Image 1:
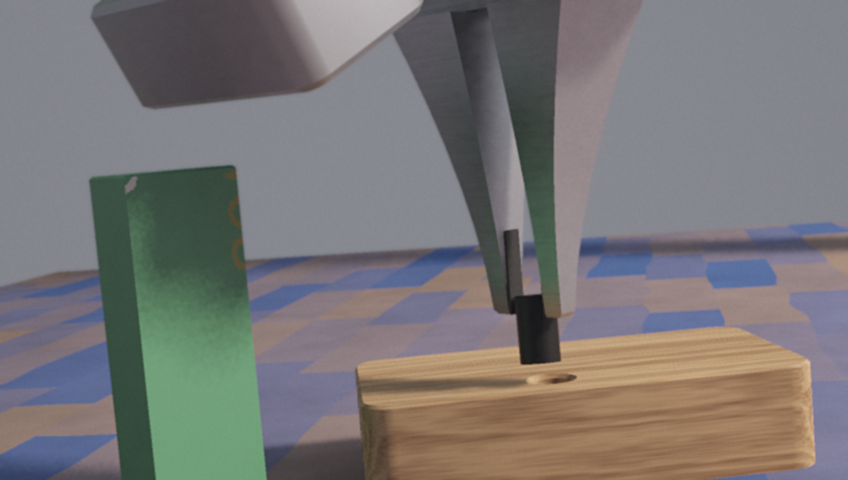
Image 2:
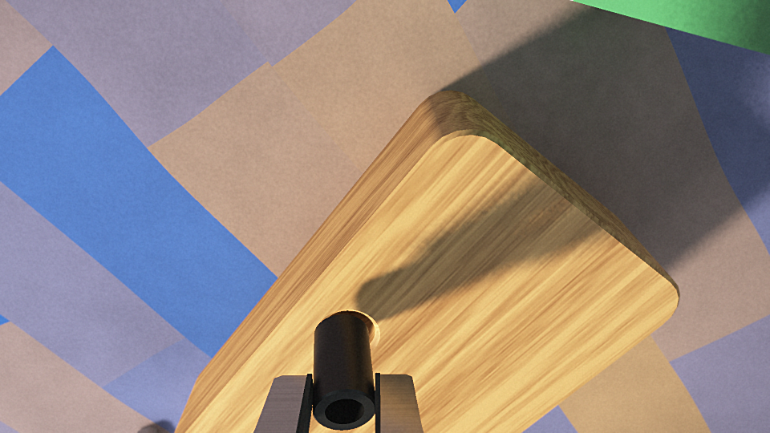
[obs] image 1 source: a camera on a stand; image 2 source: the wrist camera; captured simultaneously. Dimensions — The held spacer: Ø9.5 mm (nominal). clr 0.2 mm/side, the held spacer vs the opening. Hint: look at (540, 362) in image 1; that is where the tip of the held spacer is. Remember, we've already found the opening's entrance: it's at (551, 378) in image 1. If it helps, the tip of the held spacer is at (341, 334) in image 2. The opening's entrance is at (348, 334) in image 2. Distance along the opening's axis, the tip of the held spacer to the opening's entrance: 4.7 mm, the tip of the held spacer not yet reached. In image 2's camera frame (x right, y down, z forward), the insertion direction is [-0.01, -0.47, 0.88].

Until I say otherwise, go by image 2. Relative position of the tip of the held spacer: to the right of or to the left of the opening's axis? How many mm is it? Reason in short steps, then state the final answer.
Leading end at (341, 334), opening at (348, 334)
Gap along the axis ≈ 4.7 mm
Pushed straight in, it lands at (343, 317)
Its miss has a component of 6.9 px to the left
Scale that way ≈ 5.45 px/mm
Offset = 6.9 / 5.45 = 1.3 mm
Answer: Left, 1.3 mm

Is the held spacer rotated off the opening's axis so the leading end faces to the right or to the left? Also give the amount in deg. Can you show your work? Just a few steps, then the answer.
Leading end at (341, 334)
10 mm back along its center line: (343, 381)
If it were straight, that would be at (337, 377)
The difference has a component of 6.2 px to the right
At about 6.39 px/mm, that's 6.2 / 6.39 = 1.0 mm
Its back end leans asin(1.0 / 10) = 6° that way, so its leading end points to the left
Answer: Left, 6 deg

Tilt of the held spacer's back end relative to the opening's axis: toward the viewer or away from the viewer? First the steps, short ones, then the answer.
If it were straight, the held spacer would be seen about 41° from end-on
It's seen about 46° from end-on
Its back end leans 46 - 41 = 5° away from the viewer, so its leading end points toward the viewer
Answer: Away

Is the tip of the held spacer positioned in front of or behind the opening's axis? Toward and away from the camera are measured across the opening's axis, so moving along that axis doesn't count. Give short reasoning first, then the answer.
Image 2: leading end at (341, 334), opening at (348, 334)
Image 1: leading end at (540, 362), opening at (551, 378)
Let g be the gap along the axis, d the offset away from image 2's camera, and s the offset to the right in image 2
s ≈ -1.3 mm
In image 2 it looks 0.0 mm out along the axis: 0.66 g + 0.75 d + 0.01 s = 0.0
In image 1 it looks 3.8 mm out along the axis: 0.98 g + 0.14 d + 0.15 s = 3.8
Solving: g = 4.7 mm, d = -4.1 mm
Answer: In front
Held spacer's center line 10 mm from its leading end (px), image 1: (536, 318)
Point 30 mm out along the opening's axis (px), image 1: (542, 250)
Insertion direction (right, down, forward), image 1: [0.08, 0.99, 0.09]
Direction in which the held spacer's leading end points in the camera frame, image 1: [0.09, 1.00, -0.03]
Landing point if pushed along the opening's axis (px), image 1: (542, 382)
